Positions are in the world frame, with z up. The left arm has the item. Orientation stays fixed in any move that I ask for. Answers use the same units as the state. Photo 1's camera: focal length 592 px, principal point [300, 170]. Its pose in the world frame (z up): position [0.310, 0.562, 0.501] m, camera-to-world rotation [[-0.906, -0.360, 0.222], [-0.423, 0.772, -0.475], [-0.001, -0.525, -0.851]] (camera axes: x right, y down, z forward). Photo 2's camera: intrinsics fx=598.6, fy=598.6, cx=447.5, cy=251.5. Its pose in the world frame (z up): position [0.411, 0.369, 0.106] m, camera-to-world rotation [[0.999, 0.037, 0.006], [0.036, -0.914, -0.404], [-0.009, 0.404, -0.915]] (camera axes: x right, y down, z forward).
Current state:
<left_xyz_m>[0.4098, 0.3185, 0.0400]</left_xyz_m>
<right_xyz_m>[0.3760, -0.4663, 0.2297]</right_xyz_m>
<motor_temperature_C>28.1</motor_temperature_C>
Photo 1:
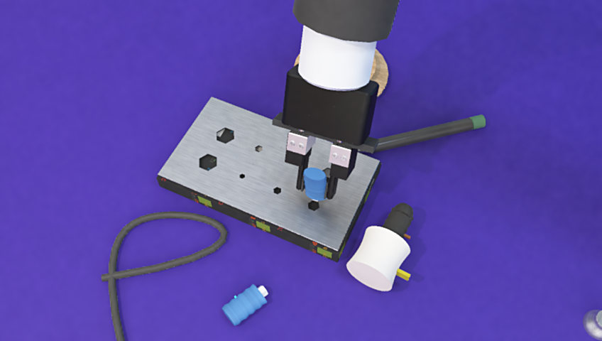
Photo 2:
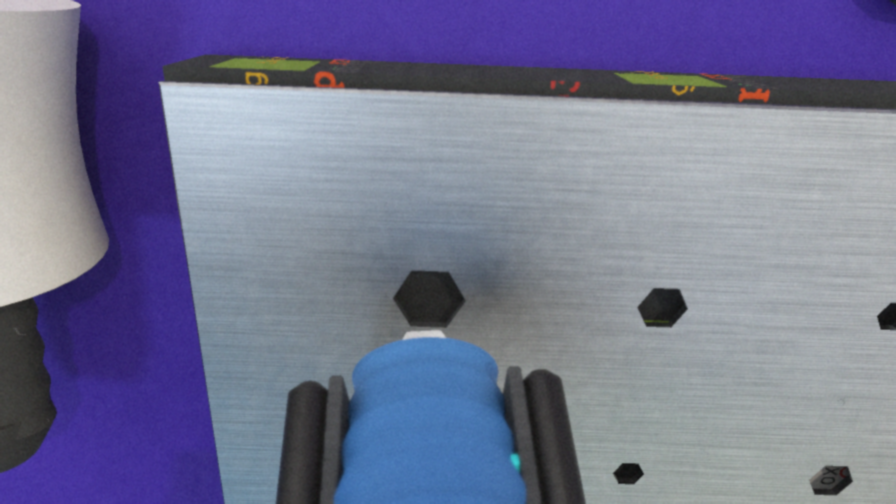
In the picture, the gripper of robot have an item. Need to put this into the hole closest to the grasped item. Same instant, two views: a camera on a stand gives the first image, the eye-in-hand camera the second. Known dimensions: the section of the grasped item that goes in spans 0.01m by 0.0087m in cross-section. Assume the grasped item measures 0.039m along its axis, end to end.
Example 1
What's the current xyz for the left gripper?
[0.4098, 0.3185, 0.0400]
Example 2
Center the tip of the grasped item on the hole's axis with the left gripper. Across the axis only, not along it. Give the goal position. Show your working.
Now at [0.4098, 0.3185, 0.0400]
Move by [0.0003, 0.0055, 0.0000]
x: 0.4098 + 0.0003 = 0.4101
y: 0.3185 + 0.0055 = 0.3240
z: 0.0400 + 0.0000 = 0.0400
Answer: [0.4101, 0.3240, 0.0400]
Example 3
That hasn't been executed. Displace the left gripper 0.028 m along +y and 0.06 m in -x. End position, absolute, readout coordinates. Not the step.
[0.3498, 0.3465, 0.0400]
